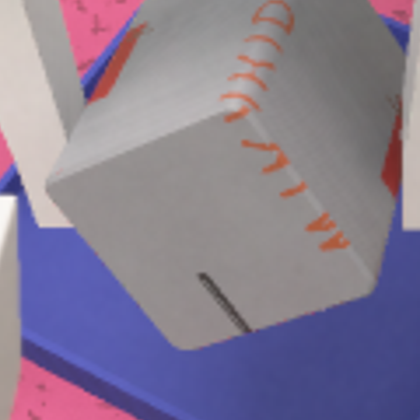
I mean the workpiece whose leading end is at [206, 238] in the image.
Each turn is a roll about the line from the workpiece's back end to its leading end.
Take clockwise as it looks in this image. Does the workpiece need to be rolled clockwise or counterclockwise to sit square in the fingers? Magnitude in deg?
clockwise, 31°

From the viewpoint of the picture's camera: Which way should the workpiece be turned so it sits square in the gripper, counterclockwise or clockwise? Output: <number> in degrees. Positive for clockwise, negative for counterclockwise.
31
